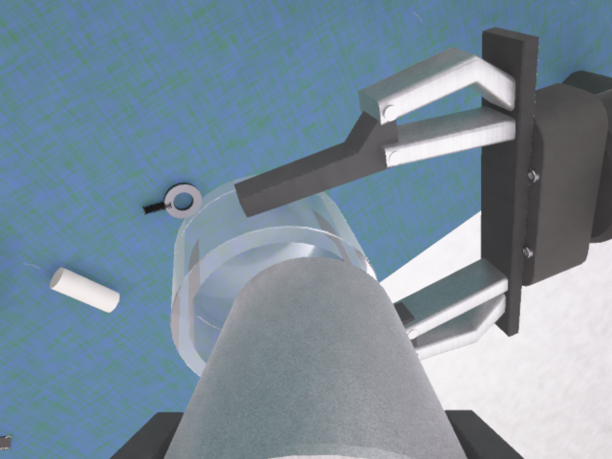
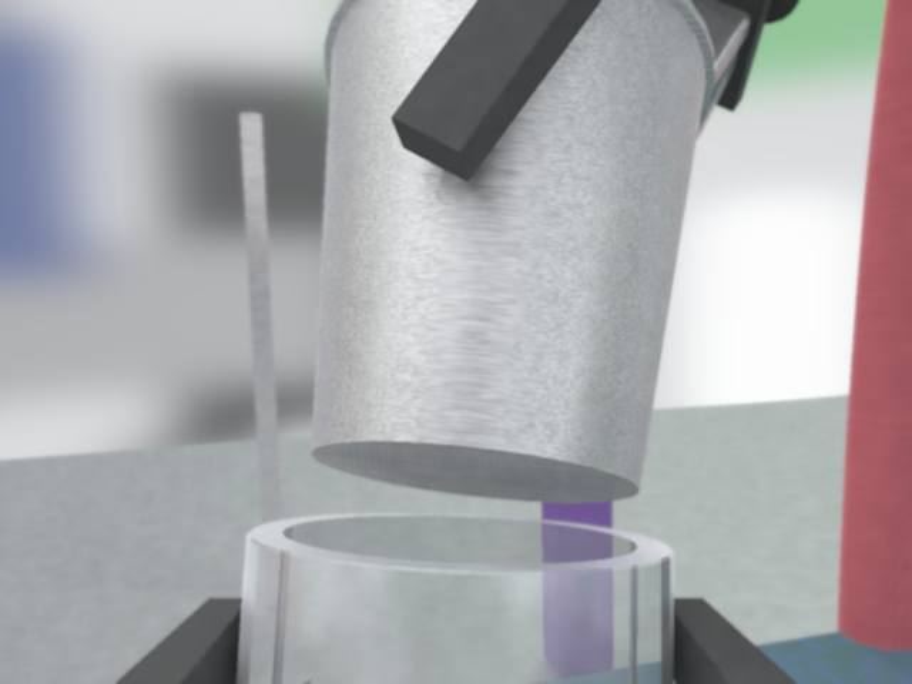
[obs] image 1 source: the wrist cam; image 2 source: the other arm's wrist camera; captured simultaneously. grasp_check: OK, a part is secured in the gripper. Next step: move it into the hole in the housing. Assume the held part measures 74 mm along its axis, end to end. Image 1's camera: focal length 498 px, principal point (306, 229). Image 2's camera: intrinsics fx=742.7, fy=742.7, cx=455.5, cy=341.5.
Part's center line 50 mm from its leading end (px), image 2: (502, 198)
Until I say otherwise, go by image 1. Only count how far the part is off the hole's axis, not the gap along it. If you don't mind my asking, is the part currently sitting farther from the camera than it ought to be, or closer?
closer
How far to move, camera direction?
1.7 mm away from the camera.
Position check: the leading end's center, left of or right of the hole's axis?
Right
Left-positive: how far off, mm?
-9.4 mm
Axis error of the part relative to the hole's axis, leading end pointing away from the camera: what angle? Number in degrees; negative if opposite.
4.4
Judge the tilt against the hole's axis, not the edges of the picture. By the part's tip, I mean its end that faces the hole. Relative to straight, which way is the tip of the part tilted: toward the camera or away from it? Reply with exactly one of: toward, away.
away
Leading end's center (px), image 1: (312, 327)
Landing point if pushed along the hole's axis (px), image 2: (470, 542)
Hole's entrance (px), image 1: (279, 319)
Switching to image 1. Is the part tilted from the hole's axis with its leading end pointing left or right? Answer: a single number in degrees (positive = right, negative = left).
11.0
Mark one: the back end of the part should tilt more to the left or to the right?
right
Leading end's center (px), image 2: (473, 476)
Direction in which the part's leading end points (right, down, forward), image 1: [0.00, -0.46, 0.89]
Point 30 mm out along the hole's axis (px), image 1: (296, 388)
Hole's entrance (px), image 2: (459, 534)
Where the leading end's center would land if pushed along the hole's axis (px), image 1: (306, 307)
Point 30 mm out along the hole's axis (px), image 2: (466, 358)
